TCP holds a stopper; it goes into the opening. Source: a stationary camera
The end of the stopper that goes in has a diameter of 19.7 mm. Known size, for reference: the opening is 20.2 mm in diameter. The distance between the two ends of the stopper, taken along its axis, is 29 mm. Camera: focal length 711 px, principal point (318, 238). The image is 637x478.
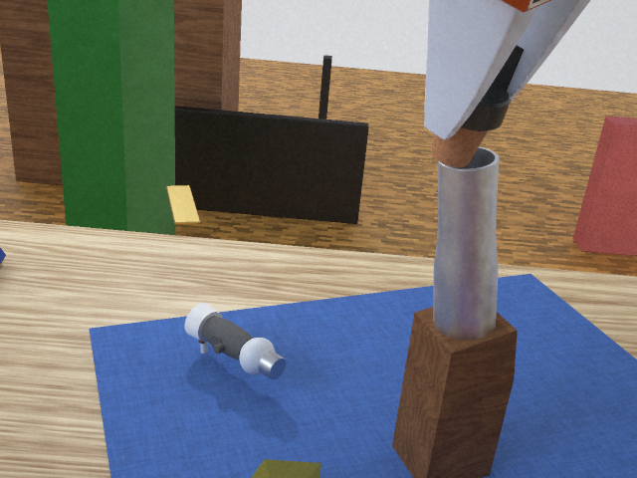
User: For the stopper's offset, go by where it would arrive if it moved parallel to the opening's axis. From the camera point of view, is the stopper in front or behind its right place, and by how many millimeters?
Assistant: In front, 4.6 mm
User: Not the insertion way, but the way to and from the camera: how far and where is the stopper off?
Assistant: 4.6 mm too close to the camera
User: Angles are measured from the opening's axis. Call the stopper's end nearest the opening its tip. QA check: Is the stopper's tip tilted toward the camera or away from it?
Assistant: The tip is tilted 3° away from the camera.
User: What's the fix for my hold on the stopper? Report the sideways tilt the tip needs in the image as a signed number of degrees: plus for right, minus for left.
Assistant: 17°
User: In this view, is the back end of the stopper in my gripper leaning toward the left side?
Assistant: No
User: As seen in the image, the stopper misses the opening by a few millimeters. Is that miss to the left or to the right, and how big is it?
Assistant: To the left, 6.9 mm
